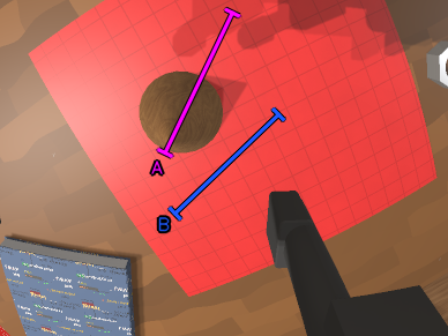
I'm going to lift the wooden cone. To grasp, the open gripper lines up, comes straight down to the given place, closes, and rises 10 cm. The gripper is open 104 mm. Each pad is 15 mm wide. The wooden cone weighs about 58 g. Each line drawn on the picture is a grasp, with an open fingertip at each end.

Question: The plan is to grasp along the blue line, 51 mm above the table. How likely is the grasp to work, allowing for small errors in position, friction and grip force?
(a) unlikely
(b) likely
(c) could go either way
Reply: a
